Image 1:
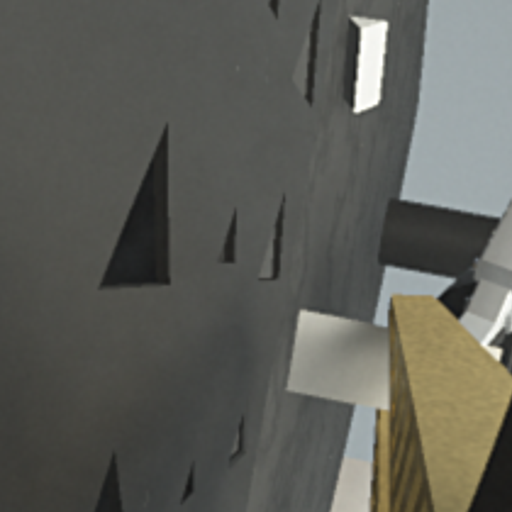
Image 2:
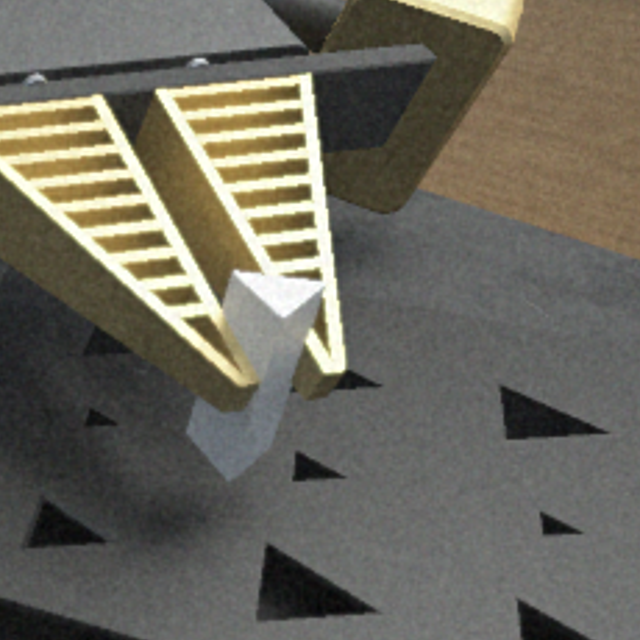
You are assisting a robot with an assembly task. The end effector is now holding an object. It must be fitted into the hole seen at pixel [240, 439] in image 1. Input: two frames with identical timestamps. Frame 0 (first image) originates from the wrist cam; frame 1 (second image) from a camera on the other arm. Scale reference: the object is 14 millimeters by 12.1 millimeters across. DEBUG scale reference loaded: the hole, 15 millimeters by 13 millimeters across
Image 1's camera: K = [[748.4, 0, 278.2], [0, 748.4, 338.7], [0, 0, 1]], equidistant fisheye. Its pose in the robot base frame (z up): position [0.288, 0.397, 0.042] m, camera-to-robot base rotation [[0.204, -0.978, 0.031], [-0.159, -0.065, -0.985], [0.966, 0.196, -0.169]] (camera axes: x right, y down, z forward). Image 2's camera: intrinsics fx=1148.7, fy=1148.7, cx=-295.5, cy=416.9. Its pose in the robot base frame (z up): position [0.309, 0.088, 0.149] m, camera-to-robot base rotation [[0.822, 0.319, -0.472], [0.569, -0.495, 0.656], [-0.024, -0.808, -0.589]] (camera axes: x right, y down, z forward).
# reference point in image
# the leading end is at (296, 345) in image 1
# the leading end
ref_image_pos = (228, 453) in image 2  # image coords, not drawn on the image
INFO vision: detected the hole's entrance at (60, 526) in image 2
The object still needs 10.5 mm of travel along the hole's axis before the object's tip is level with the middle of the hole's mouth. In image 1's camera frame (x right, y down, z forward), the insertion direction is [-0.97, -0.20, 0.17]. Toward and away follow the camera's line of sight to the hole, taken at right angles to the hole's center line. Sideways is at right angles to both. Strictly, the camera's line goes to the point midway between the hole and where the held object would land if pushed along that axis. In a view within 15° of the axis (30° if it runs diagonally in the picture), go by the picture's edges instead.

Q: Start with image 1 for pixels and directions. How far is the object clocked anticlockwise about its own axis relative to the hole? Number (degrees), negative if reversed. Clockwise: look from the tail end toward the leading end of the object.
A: 37
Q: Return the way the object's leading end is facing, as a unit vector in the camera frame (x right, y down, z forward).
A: [-0.97, -0.19, 0.12]
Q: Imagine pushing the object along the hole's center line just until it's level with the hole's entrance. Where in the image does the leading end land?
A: (238, 333)
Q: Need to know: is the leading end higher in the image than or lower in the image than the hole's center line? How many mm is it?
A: 19 mm higher
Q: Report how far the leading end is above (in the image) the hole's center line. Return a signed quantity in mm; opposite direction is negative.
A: 19
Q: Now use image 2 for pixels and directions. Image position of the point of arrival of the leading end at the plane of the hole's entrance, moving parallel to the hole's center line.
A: (214, 499)
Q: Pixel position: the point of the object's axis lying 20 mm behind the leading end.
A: (258, 361)
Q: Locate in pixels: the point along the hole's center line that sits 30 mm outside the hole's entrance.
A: (90, 386)
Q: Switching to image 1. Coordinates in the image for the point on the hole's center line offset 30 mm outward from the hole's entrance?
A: (385, 471)
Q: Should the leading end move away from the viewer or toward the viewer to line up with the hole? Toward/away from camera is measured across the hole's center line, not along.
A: away
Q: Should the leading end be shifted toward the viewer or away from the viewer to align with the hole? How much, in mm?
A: 23 mm away
